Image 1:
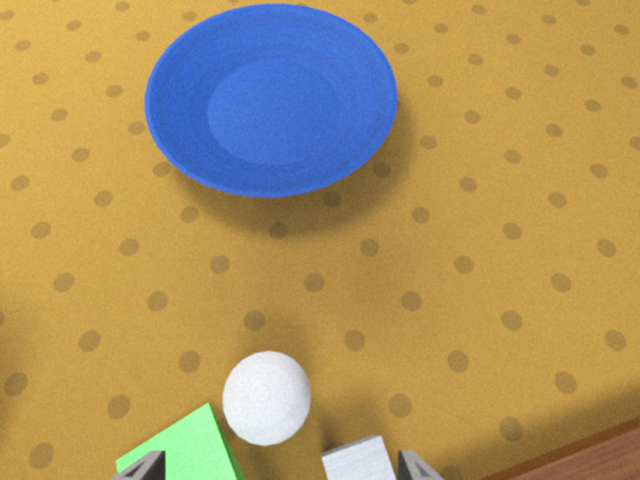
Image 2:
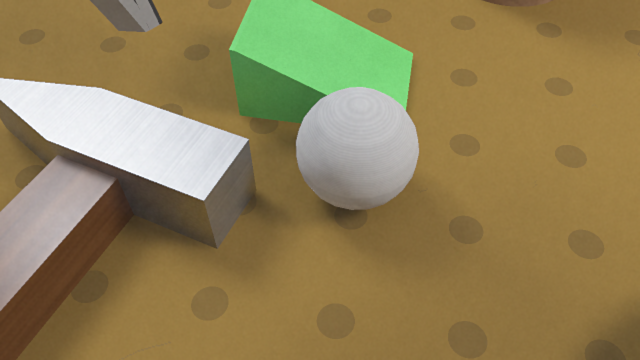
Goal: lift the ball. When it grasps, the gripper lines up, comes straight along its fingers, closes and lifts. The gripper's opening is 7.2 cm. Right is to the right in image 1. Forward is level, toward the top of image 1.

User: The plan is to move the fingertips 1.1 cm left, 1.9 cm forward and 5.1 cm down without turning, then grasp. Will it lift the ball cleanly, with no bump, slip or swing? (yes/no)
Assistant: no
